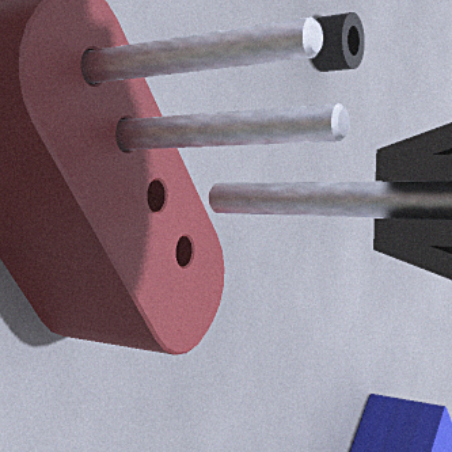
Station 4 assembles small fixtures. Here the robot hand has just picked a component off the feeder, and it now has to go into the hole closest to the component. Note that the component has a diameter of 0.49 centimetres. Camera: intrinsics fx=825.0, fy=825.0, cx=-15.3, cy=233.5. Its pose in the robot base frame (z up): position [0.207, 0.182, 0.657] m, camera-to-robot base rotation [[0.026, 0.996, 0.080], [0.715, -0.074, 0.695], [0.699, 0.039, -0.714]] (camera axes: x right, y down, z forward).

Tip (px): (215, 197)
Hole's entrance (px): (157, 195)
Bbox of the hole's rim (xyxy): [148, 179, 166, 211]
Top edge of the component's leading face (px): (215, 186)
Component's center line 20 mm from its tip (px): (333, 199)
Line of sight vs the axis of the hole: 56.1 degrees
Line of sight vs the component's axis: 54.0 degrees
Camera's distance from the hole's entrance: 14.1 cm
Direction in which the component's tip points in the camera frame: [-0.62, -0.04, 0.78]

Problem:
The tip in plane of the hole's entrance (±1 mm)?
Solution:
No
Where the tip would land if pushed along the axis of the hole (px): (166, 197)

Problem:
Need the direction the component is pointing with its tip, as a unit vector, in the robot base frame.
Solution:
[0.00, 0.10, -0.99]

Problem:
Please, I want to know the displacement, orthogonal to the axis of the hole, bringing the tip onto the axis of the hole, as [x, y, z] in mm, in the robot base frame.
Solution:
[-0.4, -2.5, 0.0]

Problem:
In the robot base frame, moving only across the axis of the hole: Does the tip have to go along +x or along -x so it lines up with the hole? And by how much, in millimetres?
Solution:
0.4 mm -x

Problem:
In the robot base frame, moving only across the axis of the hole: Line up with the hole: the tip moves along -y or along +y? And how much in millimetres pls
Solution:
2.5 mm -y

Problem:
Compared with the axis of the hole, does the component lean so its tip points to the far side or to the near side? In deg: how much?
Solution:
5.9 degrees to the far side

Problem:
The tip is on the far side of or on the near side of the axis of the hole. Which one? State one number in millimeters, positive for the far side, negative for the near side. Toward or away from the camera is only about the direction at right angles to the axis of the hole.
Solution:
2.5

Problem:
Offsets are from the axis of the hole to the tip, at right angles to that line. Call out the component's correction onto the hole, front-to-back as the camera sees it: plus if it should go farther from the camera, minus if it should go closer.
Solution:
-2.5 mm

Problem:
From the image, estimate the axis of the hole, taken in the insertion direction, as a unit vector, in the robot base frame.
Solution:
[0.00, 0.00, -1.00]
